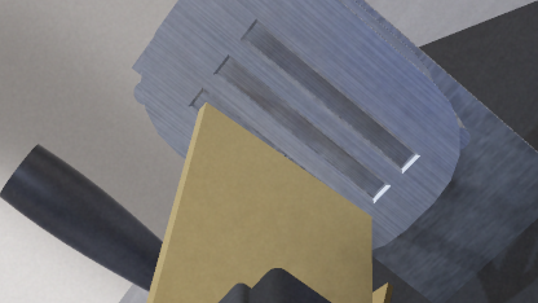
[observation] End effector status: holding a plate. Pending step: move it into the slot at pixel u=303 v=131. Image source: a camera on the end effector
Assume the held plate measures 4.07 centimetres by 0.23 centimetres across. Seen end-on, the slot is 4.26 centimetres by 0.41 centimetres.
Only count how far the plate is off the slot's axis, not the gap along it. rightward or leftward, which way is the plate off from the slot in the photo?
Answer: leftward
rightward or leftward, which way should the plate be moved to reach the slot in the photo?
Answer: rightward
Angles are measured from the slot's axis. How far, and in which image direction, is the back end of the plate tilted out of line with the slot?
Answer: 2° to the left
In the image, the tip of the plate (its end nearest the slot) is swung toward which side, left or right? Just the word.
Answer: right
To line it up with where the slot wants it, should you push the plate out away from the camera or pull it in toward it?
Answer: Pull in
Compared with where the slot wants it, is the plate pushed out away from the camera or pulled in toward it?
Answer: Pushed out
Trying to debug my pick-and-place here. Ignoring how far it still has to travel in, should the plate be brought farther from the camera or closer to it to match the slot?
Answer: Closer
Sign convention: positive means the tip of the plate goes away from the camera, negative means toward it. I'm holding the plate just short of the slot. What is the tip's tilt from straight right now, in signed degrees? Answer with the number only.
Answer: -19
